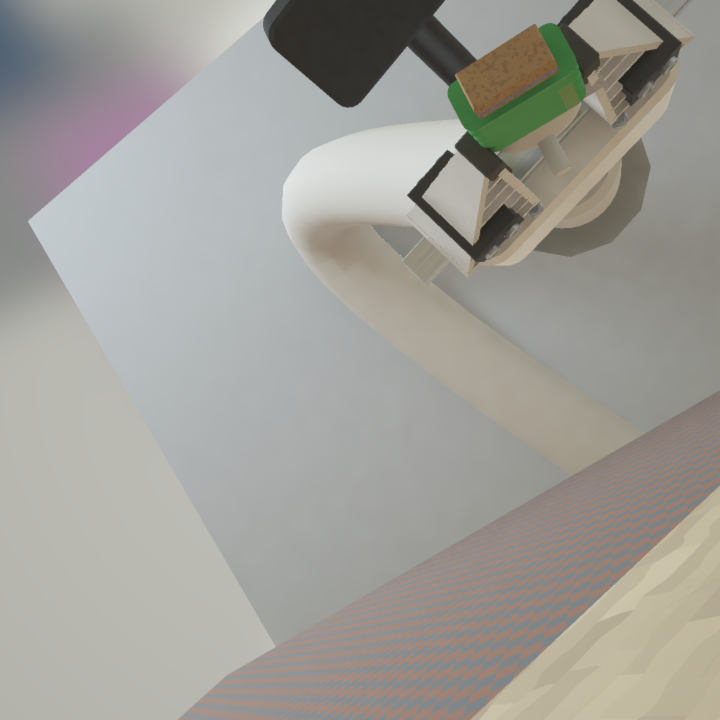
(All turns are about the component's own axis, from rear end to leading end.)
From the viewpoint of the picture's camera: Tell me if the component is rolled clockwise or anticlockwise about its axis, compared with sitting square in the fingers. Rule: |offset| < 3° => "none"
Clockwise
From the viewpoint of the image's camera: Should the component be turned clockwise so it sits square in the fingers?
No
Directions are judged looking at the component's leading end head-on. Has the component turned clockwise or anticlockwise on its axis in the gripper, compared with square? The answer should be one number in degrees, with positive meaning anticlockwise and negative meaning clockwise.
-18.1
